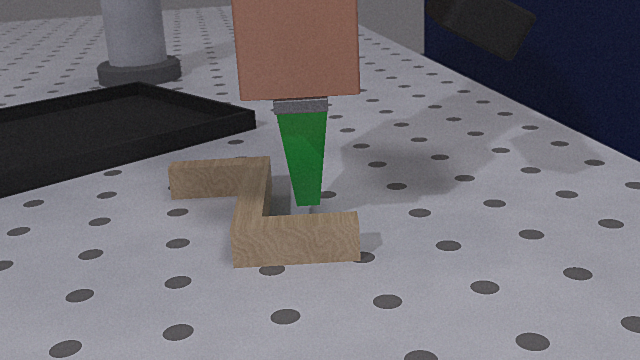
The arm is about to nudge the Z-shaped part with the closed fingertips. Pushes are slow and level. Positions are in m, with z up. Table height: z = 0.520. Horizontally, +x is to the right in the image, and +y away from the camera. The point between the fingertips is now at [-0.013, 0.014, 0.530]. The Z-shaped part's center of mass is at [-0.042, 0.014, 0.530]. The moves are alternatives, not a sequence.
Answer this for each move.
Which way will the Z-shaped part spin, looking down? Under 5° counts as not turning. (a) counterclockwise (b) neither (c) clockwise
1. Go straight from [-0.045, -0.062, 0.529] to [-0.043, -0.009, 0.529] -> b
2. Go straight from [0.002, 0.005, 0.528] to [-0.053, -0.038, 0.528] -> c
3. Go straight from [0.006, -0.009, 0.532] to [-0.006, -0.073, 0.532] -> c
